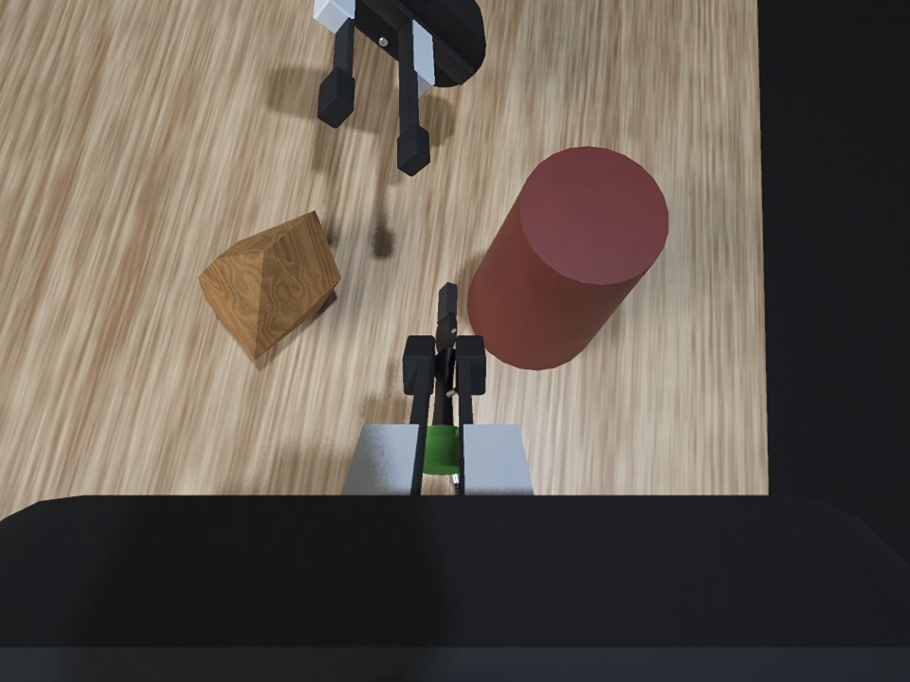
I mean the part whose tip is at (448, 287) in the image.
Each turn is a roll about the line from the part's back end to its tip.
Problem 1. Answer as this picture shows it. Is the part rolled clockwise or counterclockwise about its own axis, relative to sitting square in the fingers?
clockwise
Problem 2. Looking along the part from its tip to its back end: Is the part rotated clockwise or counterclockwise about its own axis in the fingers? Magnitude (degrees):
28° counterclockwise
